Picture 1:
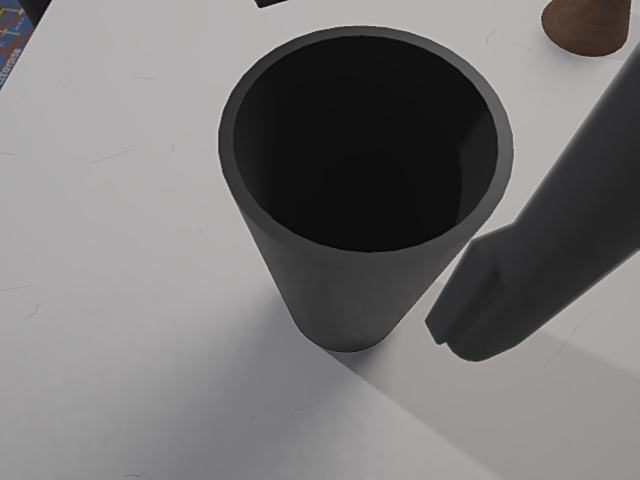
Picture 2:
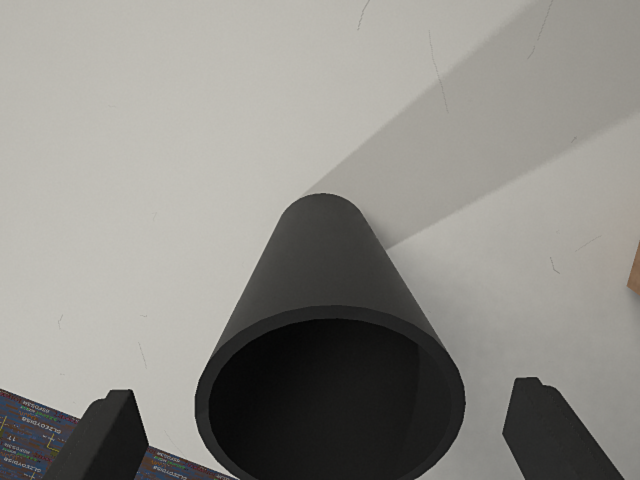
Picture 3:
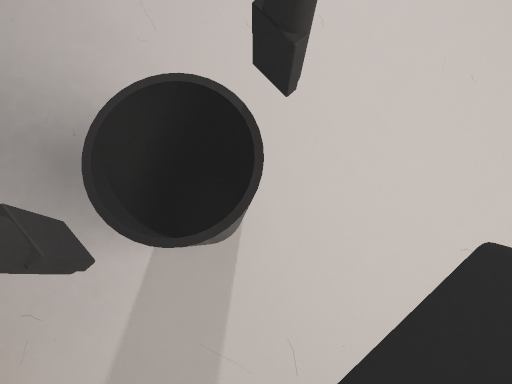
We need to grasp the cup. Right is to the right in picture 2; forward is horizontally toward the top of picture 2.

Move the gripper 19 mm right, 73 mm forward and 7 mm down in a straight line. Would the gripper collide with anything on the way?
No
